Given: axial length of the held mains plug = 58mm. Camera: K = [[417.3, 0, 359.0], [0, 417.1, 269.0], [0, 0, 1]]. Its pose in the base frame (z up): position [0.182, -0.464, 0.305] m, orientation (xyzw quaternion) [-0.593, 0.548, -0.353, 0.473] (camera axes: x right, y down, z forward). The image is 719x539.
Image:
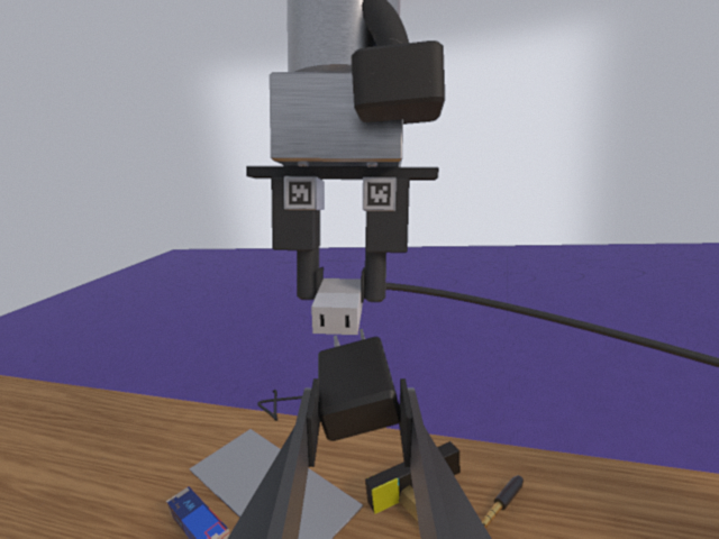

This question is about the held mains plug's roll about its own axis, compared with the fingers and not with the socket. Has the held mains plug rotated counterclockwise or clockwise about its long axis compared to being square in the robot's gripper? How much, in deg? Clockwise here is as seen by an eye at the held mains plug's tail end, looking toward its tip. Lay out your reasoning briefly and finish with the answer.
Across its tip, its midline runs from (335, 341) to (363, 333)
Square in the fingers, that would run from (334, 338) to (364, 336)
So it's rolled about 14° counterclockwise
Final answer: 14 degrees counterclockwise
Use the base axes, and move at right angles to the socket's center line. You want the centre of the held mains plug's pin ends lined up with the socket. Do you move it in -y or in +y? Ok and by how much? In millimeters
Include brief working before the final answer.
Move right ≈ -9.0 mm, along [0.08, -0.94, -0.32]
Move away from the camera ≈ -2.0 mm, along [0.01, 0.32, -0.95]
y: -9.0 × -0.94 + -2.0 × 0.32 = 7.8 mm
Final answer: 7.8 mm +y
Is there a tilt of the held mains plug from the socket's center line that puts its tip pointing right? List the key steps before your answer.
Tip at (349, 337)
50 mm back along its center line: (359, 404)
If it were straight, that would be at (336, 404)
The difference has a component of 22.2 px right
At about 2.7 px/mm, that's 22.2 / 2.7 = 8.2 mm
Its tail end leans asin(8.2 / 50) = 9° that way, so its tip points left
Final answer: no
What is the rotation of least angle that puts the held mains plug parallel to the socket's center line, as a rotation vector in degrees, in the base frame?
[0, 1, -10]
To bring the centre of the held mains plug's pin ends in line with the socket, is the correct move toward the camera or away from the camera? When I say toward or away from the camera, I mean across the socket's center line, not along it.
toward
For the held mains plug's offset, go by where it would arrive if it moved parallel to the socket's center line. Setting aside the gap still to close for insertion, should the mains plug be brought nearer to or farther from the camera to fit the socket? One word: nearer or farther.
nearer
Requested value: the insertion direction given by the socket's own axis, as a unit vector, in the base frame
[1.00, 0.07, 0.03]
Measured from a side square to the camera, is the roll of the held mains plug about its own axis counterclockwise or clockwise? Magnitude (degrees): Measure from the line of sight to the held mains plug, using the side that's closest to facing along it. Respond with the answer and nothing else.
7 degrees counterclockwise
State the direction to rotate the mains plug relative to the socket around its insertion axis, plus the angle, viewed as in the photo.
clockwise, 14°
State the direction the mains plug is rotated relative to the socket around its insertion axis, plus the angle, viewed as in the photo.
counterclockwise, 14°
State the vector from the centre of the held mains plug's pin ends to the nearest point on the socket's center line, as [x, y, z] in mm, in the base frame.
[-0.7, 7.9, 4.8]
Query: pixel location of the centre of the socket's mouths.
(334, 320)
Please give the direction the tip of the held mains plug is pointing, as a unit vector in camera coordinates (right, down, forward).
[-0.09, -0.35, 0.93]
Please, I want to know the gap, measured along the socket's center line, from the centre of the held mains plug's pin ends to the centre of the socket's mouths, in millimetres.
9.0
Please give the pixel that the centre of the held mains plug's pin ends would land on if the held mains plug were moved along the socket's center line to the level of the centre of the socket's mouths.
(351, 328)
